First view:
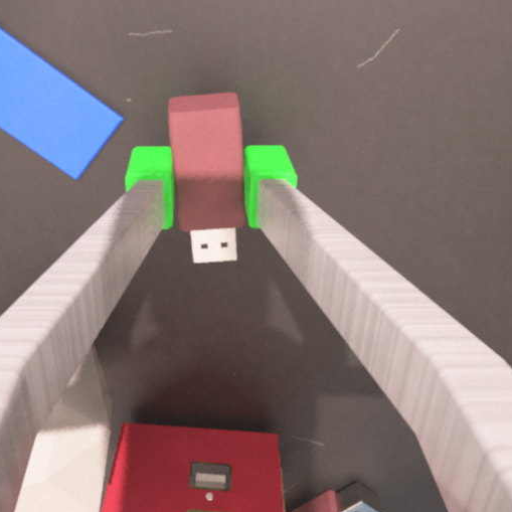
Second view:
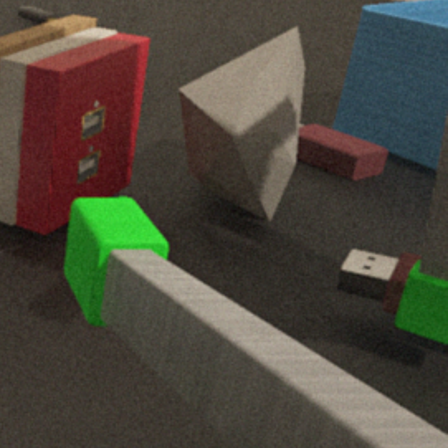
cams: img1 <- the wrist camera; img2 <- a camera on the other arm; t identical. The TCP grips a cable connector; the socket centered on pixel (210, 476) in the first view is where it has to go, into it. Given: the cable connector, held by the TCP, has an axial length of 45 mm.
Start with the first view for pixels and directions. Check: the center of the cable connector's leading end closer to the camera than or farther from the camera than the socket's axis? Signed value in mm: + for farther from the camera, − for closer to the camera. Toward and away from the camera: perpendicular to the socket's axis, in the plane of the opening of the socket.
8.7
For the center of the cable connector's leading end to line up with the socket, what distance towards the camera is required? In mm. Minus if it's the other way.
8.7
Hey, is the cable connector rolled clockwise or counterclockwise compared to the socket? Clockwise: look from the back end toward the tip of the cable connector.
Counterclockwise
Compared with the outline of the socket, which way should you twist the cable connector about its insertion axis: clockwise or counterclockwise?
Twist it clockwise.
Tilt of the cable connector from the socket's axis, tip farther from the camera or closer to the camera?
Farther
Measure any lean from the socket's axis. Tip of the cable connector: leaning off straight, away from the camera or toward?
Away
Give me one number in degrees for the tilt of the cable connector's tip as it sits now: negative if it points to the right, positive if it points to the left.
-4.2°
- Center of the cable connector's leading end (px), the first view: [214, 253]
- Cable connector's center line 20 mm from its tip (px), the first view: [210, 192]
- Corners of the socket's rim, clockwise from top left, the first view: [192, 463], [229, 466], [229, 489], [190, 486]
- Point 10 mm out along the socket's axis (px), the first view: [210, 456]
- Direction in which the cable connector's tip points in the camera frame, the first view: [0.09, 0.89, 0.45]
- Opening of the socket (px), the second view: [88, 167]
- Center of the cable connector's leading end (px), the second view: [344, 269]
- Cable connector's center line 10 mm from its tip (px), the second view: [384, 279]
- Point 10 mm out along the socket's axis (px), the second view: [114, 174]
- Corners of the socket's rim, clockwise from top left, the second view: [79, 161], [99, 151], [96, 172], [77, 182]
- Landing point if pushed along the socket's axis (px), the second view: [85, 190]
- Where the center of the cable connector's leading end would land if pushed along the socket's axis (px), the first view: [212, 451]
